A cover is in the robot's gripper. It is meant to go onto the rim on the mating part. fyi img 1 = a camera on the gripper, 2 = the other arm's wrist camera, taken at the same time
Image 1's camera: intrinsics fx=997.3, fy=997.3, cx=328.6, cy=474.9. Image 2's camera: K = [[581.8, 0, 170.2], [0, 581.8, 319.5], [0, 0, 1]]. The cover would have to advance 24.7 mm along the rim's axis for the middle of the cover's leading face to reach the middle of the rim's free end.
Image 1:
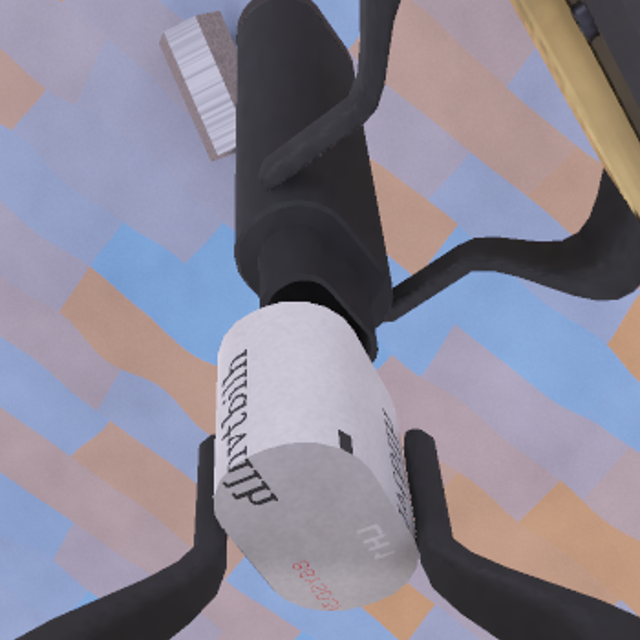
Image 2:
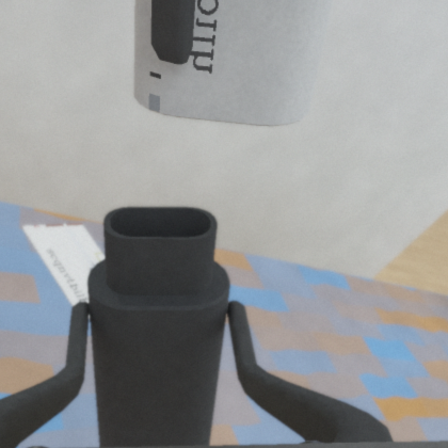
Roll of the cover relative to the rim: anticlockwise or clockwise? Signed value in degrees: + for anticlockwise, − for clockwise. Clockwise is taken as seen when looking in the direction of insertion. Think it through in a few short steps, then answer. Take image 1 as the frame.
Across its leading end, its midline runs from [248, 414] to [372, 363]
Matched to the rim, that would run from [254, 421] to [366, 354]
So it's rolled about 10° clockwise
=> -10
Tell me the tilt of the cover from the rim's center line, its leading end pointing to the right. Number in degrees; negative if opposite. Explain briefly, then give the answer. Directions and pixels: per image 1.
Leading end at [309, 389]
20 mm back along its center line: [317, 499]
If it were straight, that would be at [317, 502]
The difference has a component of 0.3 px to the right
At about 8.76 px/mm, that's 0.3 / 8.76 = 0.0 mm
Its back end leans asin(0.0 / 20) = 0° that way
=> 0
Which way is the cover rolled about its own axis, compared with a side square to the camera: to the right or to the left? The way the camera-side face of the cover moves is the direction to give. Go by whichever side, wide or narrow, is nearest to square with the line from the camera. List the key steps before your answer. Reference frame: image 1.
Across its leading end, its midline runs from [248, 414] to [372, 363]
Square to the camera, that would run from [239, 394] to [378, 384]
So it's rolled about 23° to the left
=> left
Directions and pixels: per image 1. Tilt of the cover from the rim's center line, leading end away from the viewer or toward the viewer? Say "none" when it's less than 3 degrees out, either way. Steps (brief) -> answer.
Leading end at [309, 389]
20 mm back along its center line: [317, 499]
If it were straight, that would be at [317, 502]
The difference has a component of 2.4 px toward the viewer
At about 6.01 px/mm, that's 2.4 / 6.01 = 0.4 mm
Its back end leans asin(0.4 / 20) = 1° that way, so its leading end points away from the viewer
=> none
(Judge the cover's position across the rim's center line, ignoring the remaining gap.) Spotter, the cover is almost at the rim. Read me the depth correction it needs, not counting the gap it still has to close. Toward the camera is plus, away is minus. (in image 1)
-9.3 mm
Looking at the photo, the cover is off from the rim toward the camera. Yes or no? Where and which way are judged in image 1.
Yes
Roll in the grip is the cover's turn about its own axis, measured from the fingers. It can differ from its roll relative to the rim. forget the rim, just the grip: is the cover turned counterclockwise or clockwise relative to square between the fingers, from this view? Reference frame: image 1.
counterclockwise
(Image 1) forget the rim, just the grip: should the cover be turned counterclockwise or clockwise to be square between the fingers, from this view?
clockwise
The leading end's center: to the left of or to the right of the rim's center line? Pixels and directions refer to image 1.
left
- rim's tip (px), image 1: [320, 329]
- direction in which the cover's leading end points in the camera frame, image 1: [-0.06, -0.69, 0.72]
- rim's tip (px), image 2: [160, 222]
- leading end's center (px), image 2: [221, 99]
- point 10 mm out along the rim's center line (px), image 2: [162, 174]
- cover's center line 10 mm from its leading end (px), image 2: [228, 32]
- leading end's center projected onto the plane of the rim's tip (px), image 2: [209, 231]
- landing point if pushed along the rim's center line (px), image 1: [301, 279]
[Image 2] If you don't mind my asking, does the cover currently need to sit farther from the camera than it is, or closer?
farther
